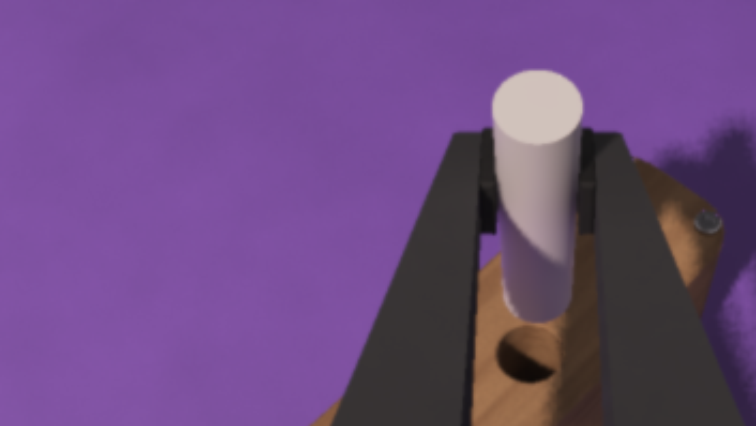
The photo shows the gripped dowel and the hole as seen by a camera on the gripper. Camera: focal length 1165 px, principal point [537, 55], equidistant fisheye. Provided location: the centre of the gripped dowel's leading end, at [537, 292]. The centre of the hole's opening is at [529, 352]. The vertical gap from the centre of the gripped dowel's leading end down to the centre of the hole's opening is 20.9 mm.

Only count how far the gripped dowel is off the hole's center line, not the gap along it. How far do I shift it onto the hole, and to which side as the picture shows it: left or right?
0.9 mm to the left

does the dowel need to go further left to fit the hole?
yes

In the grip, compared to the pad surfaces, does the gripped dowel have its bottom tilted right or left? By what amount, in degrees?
0°

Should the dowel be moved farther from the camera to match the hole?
No

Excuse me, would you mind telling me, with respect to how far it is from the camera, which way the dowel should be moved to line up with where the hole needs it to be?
Nearer the camera

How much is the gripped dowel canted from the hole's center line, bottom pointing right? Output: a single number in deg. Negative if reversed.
1

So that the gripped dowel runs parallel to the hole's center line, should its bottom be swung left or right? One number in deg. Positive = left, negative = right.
1

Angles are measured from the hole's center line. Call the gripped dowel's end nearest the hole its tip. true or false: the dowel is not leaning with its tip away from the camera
false

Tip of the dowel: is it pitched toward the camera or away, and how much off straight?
Away, 5°

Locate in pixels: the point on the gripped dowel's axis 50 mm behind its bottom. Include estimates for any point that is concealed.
[537, 139]

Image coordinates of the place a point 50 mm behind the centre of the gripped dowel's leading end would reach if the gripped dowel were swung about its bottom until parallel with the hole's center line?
[546, 115]

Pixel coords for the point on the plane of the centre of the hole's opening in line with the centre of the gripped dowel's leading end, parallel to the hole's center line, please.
[534, 346]
